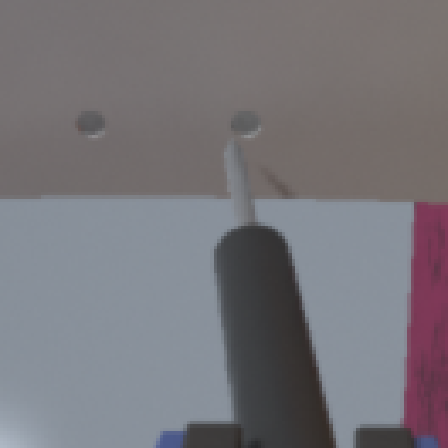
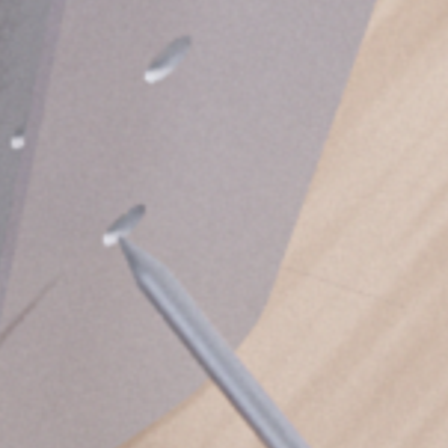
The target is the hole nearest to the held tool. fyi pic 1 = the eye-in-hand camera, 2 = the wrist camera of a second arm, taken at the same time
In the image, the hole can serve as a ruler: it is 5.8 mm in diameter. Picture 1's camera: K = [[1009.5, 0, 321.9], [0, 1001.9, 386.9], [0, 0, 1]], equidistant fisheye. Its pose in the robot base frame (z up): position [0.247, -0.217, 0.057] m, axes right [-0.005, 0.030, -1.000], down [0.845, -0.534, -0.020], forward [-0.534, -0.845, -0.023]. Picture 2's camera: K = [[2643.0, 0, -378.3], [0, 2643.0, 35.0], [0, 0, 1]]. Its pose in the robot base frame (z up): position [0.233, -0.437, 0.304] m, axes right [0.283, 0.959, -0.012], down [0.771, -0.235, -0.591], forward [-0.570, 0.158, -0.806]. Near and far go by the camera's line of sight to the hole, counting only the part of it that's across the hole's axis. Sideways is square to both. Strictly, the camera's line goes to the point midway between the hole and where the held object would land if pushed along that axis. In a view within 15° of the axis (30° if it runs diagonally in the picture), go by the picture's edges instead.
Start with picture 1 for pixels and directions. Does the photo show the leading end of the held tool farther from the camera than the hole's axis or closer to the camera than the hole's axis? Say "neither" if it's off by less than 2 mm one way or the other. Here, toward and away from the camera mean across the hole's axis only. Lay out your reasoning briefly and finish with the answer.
Picture 1: tip at (231, 141), hole at (246, 124)
Picture 2: tip at (119, 236), hole at (124, 224)
Let g be the gap along the axis, d the offset away from picture 1's camera, and s the offset to the right in picture 1
s ≈ -2.2 mm
In picture 1 it looks 3.6 mm out along the axis: 0.42 g + 0.91 d + 0.01 s = 3.6
In picture 2 it looks 0.5 mm out along the axis: 0.94 g - 0.2 d + 0.26 s = 0.5
Solving: g = 1.8 mm, d = 3.1 mm
So: farther

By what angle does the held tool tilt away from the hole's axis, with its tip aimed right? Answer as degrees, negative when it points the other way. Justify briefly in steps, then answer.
Tip at (231, 141)
50 mm back along its center line: (257, 290)
If it were straight, that would be at (207, 286)
The difference has a component of 50.3 px right
At about 6.78 px/mm, that's 50.3 / 6.78 = 7.4 mm
Its rear end leans asin(7.4 / 50) = 9° that way, so its tip points left
So: -9

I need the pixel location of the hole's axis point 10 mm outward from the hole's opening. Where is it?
(242, 146)

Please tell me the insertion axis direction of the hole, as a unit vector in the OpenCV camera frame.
[0.00, -0.64, 0.77]

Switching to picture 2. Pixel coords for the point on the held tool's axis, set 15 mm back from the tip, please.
(211, 351)

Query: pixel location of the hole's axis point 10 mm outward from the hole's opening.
(189, 292)

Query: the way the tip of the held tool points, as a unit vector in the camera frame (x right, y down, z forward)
[-0.55, -0.75, 0.37]

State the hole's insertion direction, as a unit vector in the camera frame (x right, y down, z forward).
[-0.57, -0.66, 0.49]

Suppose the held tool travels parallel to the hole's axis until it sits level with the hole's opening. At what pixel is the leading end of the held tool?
(107, 224)

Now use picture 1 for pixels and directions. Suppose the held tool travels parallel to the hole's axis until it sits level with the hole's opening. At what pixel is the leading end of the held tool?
(232, 137)

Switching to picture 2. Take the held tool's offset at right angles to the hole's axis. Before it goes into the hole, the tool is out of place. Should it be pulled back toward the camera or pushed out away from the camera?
Pushed out

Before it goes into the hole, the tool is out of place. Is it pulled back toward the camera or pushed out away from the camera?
Pulled back

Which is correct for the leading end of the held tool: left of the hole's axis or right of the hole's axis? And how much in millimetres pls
1.2 mm left
